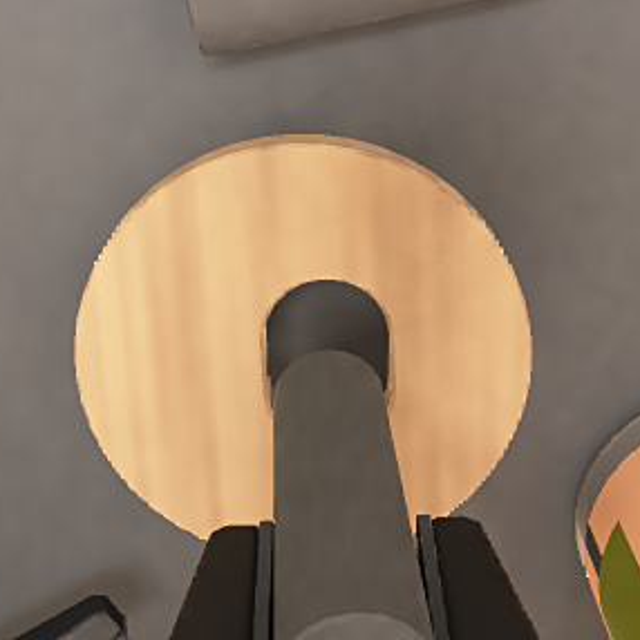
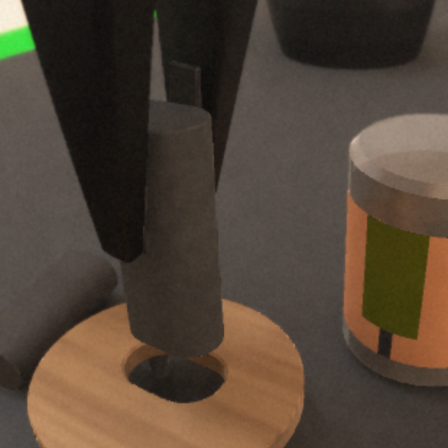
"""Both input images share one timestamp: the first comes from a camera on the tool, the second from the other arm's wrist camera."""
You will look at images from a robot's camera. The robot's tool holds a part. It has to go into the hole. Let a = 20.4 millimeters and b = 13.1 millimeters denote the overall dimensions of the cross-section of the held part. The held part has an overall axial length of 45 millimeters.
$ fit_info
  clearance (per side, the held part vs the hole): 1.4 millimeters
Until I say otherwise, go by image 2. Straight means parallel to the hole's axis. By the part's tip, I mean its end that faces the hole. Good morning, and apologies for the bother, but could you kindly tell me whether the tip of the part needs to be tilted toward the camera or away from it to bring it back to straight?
Away

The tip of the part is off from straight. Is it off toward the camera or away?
toward

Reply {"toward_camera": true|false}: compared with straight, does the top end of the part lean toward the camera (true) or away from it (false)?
{"toward_camera": false}

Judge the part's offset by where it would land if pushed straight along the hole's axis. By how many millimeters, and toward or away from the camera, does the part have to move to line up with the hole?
1.7 mm away from the camera.

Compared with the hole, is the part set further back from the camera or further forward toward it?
Further forward

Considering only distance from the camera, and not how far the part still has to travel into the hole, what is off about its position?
It is too close to the camera

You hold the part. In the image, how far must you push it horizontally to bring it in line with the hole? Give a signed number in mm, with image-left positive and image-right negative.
+1.7 mm

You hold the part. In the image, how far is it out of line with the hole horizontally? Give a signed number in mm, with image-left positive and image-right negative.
-1.7 mm
